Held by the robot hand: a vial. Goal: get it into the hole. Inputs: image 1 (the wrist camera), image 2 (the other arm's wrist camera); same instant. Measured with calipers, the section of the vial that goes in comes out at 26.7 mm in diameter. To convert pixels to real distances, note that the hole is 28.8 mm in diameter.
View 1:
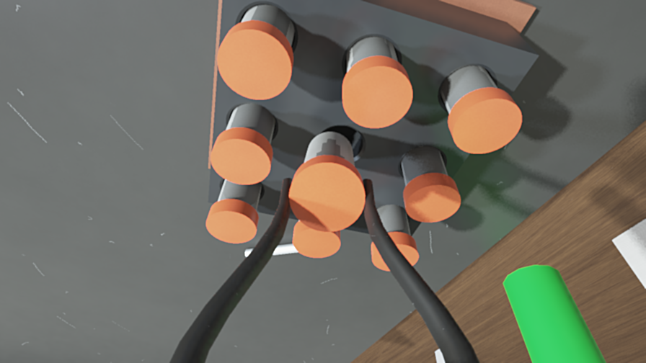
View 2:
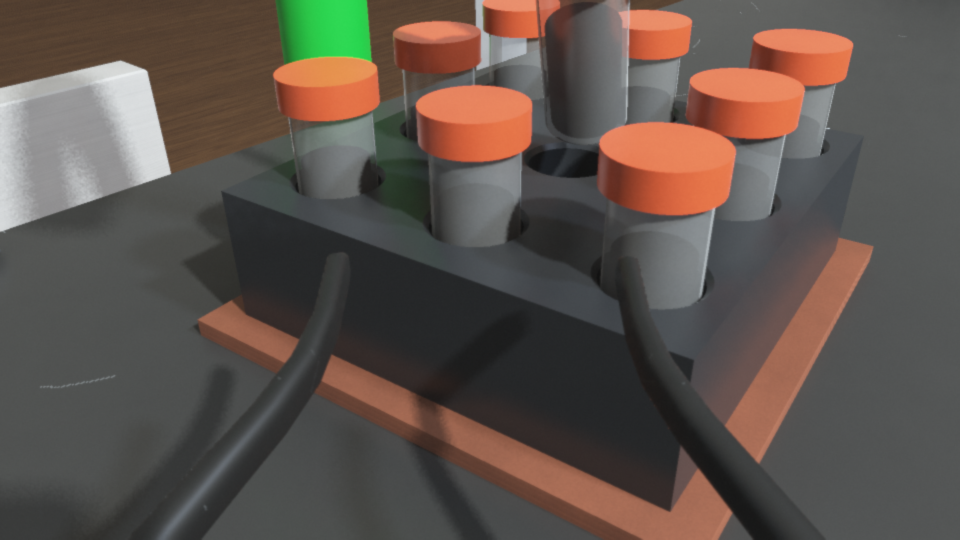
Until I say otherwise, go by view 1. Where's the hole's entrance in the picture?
(340, 145)
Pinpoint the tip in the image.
(330, 153)
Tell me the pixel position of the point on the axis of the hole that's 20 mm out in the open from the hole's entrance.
(341, 166)
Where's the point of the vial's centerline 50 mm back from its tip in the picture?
(327, 184)
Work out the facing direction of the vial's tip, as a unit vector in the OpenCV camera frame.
[0.03, -0.37, 0.93]
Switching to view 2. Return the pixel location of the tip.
(585, 119)
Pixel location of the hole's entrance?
(569, 159)
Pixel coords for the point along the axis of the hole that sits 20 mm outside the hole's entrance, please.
(572, 104)
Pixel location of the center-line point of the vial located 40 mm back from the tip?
(582, 13)
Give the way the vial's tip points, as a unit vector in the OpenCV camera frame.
[0.13, 0.62, 0.78]
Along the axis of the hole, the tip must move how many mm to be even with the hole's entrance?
18.1 mm
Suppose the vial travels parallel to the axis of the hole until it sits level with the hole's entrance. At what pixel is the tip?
(582, 170)
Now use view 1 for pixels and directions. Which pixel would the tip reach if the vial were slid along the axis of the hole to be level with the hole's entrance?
(330, 135)
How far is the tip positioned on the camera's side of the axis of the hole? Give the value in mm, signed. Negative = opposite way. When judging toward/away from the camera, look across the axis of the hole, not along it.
7.9
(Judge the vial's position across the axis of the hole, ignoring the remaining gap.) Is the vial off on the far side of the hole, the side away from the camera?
No
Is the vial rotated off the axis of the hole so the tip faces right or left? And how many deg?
0 degrees
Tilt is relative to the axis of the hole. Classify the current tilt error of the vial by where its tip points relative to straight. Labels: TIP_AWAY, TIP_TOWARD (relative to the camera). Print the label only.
TIP_AWAY
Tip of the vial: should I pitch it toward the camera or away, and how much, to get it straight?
Toward, 22°
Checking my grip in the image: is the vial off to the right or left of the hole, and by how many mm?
Left, 6.5 mm
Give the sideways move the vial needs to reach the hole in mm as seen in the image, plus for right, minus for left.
+6.5 mm
